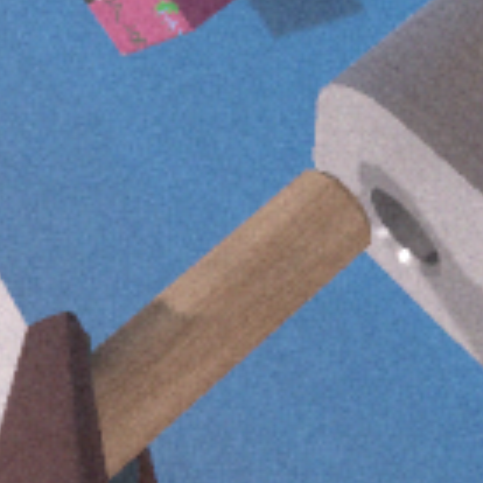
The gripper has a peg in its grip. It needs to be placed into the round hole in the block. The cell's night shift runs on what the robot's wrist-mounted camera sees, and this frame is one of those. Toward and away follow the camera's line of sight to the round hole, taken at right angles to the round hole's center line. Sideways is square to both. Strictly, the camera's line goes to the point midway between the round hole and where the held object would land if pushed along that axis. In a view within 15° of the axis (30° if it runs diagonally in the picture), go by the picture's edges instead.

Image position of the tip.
[344, 201]
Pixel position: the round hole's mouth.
[399, 231]
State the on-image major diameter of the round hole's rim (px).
99 px
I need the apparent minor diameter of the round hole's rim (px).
33 px
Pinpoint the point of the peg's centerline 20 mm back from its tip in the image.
[195, 330]
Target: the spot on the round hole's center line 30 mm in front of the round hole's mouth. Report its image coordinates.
[180, 428]
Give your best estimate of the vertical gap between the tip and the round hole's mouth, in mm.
4.2 mm
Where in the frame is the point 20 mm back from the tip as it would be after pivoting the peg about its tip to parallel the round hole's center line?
[195, 330]
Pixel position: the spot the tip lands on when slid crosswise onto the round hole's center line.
[370, 256]
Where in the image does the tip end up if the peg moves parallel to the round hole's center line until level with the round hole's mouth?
[373, 175]
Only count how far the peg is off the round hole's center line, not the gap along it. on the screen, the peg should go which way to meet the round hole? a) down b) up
a
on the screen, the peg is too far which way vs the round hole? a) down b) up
b
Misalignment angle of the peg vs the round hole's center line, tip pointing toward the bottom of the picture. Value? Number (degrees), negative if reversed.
0
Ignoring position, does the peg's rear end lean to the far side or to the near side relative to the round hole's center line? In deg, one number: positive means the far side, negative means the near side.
0
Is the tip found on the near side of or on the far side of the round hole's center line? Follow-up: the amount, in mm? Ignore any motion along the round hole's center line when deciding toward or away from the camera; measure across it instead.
near side, 4.7 mm
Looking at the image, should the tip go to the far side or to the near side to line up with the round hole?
far side
